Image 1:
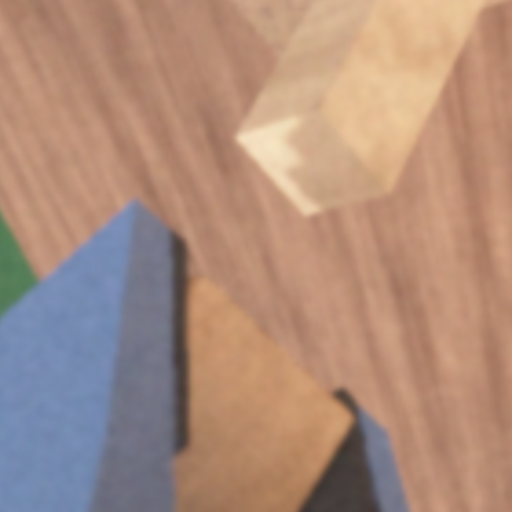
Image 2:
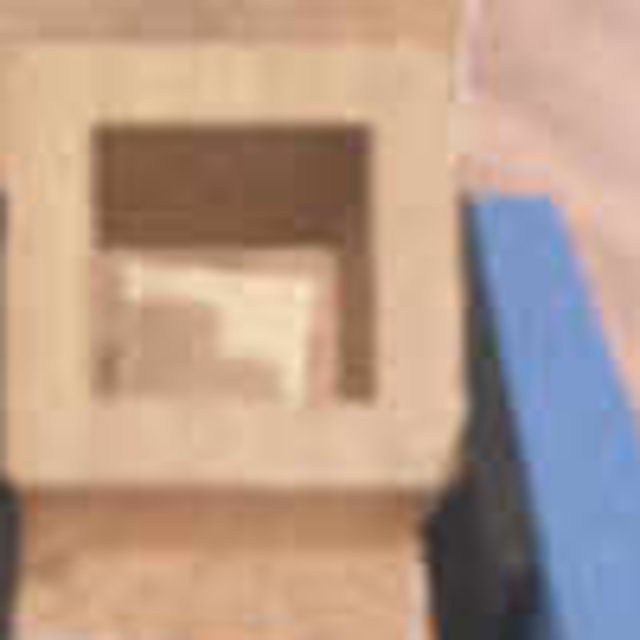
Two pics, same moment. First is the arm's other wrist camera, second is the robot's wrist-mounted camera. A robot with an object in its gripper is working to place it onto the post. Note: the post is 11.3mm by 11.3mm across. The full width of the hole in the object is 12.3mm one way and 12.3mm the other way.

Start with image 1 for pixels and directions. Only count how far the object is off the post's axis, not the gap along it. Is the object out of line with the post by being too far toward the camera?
Yes

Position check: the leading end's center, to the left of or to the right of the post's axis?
right

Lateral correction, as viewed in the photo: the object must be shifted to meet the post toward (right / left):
Left

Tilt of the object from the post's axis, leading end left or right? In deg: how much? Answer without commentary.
5.1° right

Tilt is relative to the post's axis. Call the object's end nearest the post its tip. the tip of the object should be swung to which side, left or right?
left

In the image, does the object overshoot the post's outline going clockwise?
No.

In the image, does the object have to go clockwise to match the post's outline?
Yes.

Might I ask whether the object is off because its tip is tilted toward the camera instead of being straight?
Yes
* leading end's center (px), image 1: (221, 352)
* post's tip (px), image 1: (311, 164)
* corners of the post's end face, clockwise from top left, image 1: (235, 136), (319, 109), (389, 193), (304, 214)
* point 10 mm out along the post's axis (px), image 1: (270, 241)
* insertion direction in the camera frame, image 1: [0.43, -0.79, 0.45]
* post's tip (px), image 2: (212, 364)
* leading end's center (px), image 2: (215, 366)
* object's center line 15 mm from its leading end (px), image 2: (226, 296)
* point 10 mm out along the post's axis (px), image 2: (214, 355)
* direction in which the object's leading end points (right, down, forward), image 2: [-0.02, 0.21, 0.98]
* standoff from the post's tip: 23.4 mm
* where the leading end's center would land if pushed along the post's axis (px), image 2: (209, 385)
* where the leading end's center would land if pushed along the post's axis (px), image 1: (321, 162)

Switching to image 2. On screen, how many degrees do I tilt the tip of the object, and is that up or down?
9.5°, up
